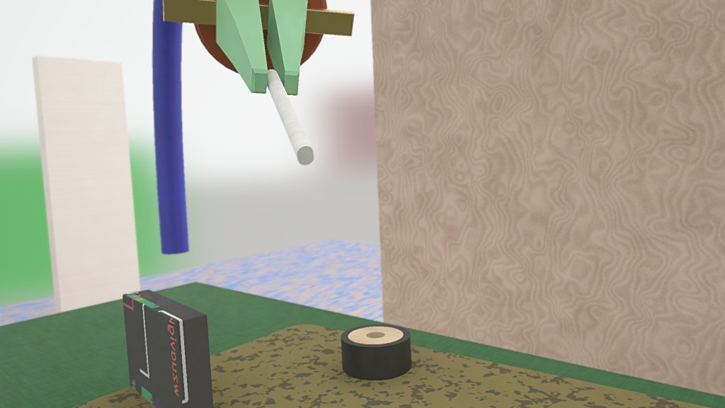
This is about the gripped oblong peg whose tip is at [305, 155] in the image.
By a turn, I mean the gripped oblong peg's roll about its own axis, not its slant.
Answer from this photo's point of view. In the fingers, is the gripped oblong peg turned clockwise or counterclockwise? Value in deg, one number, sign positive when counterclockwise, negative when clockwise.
+13
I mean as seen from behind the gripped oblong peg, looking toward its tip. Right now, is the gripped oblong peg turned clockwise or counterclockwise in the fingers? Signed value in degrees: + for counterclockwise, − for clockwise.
-13
